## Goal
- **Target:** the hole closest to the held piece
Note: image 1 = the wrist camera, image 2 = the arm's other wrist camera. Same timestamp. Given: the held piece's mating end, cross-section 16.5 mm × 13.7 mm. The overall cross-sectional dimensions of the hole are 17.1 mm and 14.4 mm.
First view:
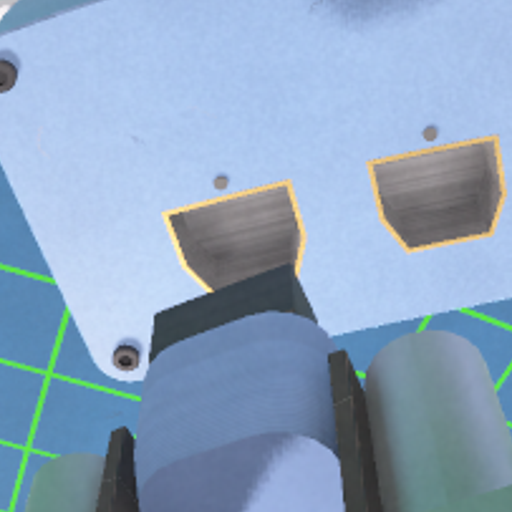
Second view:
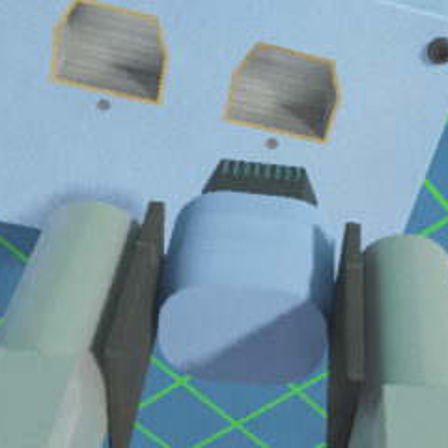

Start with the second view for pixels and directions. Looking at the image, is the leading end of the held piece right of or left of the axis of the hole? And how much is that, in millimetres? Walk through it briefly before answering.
Tip at [259, 202], hole at [285, 93]
Gap along the axis ≈ 28.6 mm
Pushed straight in, it lands at [271, 108]
Its miss has a component of 12.4 px left
Scale that way ≈ 5.91 px/mm
Offset = 12.4 / 5.91 = 2.1 mm
So: left, 2.1 mm
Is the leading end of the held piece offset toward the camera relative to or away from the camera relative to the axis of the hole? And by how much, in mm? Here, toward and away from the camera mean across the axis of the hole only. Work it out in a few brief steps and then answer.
The second view: tip at [259, 202], hole at [285, 93]
The first view: tip at [246, 333], hole at [240, 242]
Let g be the gap along the axis, d the offset away from the second view's camera, and s the offset to the right in the second view
s ≈ -2.1 mm
In the second view it looks 15.8 mm out along the axis: 0.45 g + 0.89 d + 0.01 s = 15.8
In the first view it looks 10.4 mm out along the axis: 0.48 g - 0.81 d + 0.35 s = 10.4
Solving: g = 28.7 mm, d = 3.3 mm
So: away, 3.3 mm
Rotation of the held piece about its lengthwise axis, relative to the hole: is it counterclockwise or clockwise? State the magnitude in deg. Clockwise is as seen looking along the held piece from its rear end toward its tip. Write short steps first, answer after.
Across its tip, its midline runs from [201, 196] to [316, 208]
Matched to the hole, that would run from [202, 190] to [315, 214]
So it's rolled about 8° counterclockwise
So: counterclockwise, 8 deg
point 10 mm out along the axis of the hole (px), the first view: [240, 278]
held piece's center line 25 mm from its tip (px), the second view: [244, 320]
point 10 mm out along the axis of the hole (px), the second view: [282, 121]
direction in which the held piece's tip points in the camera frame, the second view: [-0.01, -0.58, 0.82]
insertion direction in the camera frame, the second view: [-0.01, -0.58, 0.82]
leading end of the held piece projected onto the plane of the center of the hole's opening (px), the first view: [245, 219]
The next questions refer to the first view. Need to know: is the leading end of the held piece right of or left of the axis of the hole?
right
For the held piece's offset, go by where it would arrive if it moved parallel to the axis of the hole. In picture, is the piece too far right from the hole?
Yes
